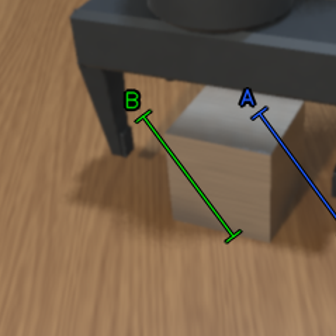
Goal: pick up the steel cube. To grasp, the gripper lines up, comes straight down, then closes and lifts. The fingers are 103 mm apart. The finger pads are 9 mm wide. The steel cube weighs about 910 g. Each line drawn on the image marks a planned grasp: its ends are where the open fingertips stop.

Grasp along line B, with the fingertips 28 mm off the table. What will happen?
It slips out as the fingers close.
